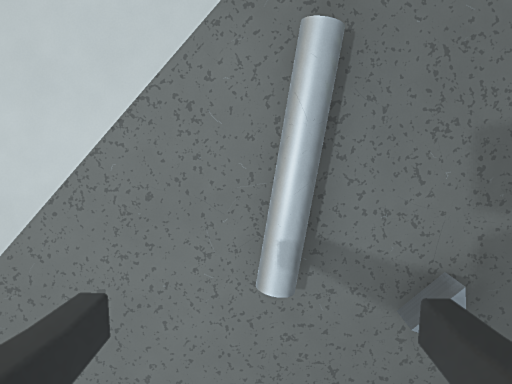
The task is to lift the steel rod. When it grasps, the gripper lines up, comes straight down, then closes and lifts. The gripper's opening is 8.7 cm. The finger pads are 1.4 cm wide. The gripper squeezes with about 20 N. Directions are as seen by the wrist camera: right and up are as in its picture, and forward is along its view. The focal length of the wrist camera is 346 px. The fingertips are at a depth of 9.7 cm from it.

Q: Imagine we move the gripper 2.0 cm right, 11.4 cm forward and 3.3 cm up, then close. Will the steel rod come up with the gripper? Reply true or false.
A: false

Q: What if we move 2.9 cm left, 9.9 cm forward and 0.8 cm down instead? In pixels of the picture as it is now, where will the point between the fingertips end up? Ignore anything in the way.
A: (207, 268)

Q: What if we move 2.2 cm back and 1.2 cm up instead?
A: (264, 302)

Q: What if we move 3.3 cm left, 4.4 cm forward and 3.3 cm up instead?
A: (178, 197)

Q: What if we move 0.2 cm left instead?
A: (255, 319)
